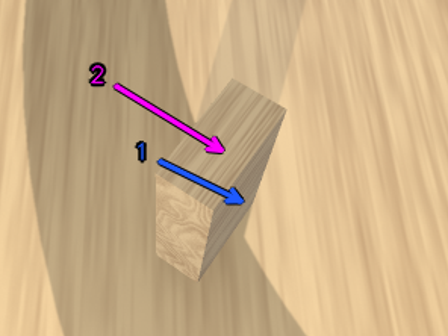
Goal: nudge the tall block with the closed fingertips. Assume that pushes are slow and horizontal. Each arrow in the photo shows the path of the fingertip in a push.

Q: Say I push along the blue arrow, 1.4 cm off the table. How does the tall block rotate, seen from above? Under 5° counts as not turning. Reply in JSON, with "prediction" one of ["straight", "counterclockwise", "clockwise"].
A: {"prediction": "clockwise"}
